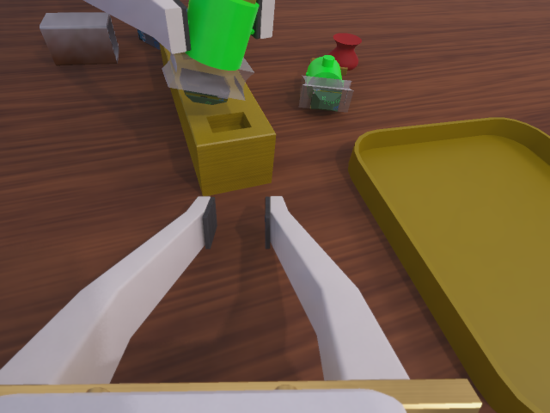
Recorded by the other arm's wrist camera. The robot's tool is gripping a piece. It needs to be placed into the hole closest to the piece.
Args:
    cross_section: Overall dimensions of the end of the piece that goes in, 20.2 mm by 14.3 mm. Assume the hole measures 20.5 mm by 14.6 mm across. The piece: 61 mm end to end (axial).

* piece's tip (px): [201, 99]
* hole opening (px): [228, 122]
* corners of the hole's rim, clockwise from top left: [206, 116], [243, 111], [251, 127], [212, 133]
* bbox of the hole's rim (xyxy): [206, 111, 251, 133]
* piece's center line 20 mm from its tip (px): [210, 60]
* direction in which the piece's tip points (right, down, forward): [-0.36, 0.70, 0.62]
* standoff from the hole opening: 11.8 mm
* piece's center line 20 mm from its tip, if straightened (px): [197, 59]
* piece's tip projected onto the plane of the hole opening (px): [203, 120]

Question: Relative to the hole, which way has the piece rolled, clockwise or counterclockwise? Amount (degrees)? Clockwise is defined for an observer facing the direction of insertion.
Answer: 1 degree counterclockwise

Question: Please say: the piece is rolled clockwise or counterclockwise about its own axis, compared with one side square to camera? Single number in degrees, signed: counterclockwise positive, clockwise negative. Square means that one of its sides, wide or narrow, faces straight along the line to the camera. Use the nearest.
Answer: +19

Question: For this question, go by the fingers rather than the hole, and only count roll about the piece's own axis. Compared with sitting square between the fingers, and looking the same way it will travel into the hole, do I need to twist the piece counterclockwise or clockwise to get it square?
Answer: counterclockwise

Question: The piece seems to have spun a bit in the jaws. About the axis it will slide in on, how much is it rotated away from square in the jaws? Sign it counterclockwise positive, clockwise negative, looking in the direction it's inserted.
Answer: -11°

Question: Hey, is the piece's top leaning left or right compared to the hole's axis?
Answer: right

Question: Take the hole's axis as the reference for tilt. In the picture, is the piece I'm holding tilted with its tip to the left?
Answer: Yes

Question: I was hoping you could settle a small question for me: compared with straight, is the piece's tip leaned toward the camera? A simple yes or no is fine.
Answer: Yes

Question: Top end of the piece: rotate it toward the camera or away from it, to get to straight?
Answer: Toward
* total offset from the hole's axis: 13.2 mm
